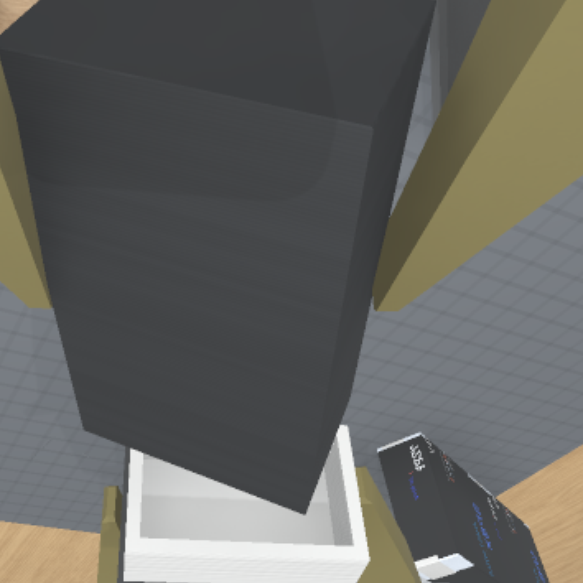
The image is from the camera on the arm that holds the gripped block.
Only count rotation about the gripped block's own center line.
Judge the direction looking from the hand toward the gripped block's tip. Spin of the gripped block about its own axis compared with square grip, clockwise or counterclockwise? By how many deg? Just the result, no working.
clockwise, 24.3°
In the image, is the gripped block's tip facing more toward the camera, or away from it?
away
